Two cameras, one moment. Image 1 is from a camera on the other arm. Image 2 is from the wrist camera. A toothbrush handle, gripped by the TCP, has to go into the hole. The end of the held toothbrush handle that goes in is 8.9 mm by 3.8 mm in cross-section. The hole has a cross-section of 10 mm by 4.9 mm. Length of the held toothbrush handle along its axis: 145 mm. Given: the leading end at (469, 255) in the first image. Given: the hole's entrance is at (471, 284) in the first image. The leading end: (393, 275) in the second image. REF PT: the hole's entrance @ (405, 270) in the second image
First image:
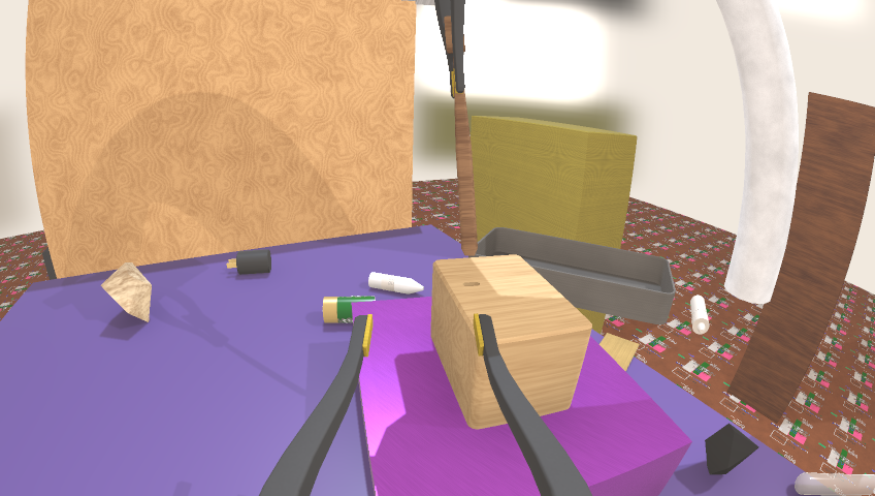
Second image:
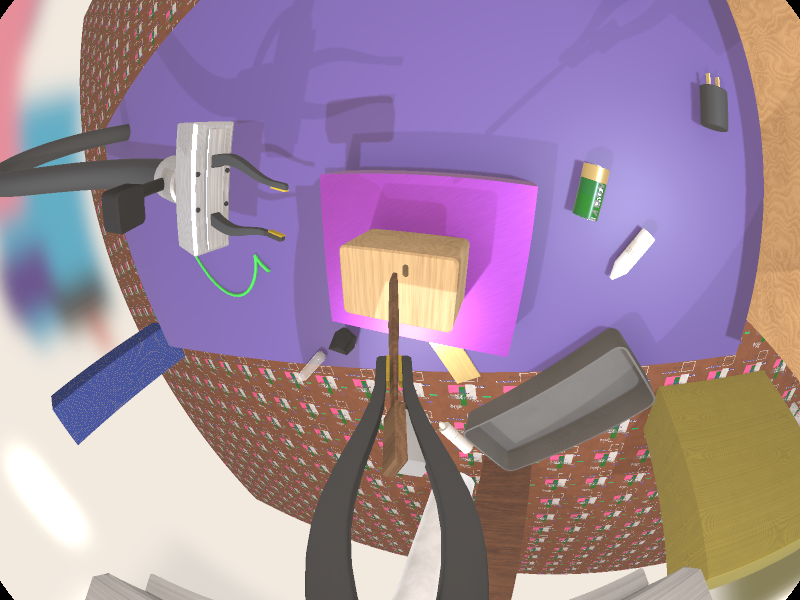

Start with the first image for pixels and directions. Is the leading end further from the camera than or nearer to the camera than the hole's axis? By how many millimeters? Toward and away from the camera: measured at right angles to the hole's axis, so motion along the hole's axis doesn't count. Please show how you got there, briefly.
The first image: leading end at (469, 255), hole at (471, 284)
The second image: leading end at (393, 275), hole at (405, 270)
Let g be the gap along the axis, d the offset away from the first image's camera, and s the offset to the right in the first image
s ≈ -2.0 mm
In the first image it looks 15.3 mm out along the axis: 0.9 g + 0.44 d = 15.3
In the second image it looks -3.8 mm across the axis (right is positive): 0.95 d + 0.32 s = -3.8
Solving: g = 18.6 mm, d = -3.3 mm
So: Nearer, 3.3 mm

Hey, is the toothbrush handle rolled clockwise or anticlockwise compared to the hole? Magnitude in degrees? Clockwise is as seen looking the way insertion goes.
Clockwise, 22°

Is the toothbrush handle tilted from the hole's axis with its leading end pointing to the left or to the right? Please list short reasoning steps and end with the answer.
Leading end at (469, 255)
50 mm back along its center line: (464, 164)
If it were straight, that would be at (475, 164)
The difference has a component of 11.3 px to the left
At about 1.89 px/mm, that's 11.3 / 1.89 = 6.0 mm
Its tail end leans asin(6.0 / 50) = 7° that way, so its leading end points to the right
So: Right

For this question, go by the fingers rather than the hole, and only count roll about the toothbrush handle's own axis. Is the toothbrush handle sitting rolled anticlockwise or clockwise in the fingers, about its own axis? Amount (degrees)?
Clockwise, 22°

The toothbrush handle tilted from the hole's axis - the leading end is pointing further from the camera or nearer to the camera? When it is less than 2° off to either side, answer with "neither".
Nearer

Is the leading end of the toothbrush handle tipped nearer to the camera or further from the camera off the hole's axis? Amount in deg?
Nearer, 20°

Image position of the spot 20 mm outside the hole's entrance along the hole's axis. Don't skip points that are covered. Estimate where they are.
(473, 251)

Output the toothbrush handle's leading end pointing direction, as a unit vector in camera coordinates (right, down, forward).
[0.05, 1.00, 0.00]

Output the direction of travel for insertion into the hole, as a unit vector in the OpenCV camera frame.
[-0.03, 0.94, 0.35]

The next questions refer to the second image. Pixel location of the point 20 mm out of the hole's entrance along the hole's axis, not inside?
(396, 281)

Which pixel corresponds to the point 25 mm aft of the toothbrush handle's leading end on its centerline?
(393, 291)

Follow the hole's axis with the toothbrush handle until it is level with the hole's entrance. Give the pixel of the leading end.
(402, 266)

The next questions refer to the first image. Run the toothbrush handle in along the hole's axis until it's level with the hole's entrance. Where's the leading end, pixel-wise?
(467, 286)

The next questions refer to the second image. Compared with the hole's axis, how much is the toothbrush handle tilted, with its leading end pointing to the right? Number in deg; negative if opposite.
-21

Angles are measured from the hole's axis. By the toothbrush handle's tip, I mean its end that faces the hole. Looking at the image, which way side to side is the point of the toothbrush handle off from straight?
Left

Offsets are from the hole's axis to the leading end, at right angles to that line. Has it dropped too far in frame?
No
